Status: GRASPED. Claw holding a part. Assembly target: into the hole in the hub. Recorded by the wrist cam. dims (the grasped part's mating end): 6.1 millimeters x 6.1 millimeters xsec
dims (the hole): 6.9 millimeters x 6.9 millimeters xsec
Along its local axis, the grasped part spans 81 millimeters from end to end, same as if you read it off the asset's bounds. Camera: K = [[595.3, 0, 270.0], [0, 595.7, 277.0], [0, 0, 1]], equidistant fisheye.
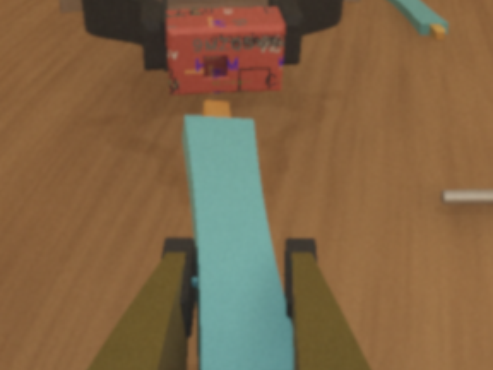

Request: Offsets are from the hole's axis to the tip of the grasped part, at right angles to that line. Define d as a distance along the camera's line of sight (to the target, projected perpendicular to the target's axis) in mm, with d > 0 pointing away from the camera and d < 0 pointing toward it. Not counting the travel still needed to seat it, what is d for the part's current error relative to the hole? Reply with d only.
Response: 3.0

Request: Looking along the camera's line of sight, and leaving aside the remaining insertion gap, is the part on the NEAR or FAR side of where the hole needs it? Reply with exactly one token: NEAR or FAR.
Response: FAR

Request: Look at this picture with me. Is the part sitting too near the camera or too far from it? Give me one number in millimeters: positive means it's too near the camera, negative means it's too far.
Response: -3.0 mm

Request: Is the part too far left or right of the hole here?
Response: left

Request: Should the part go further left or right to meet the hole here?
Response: right

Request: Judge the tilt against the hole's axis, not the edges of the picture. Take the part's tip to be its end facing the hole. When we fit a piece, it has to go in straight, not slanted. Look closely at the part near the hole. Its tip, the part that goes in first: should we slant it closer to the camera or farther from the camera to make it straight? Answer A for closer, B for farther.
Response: B

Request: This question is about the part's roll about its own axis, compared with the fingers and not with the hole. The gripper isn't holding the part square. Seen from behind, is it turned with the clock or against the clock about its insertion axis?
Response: It's turned with the clock.

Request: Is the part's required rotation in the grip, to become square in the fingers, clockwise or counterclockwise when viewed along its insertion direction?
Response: Counterclockwise

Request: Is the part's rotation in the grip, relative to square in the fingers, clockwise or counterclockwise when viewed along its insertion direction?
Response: Clockwise
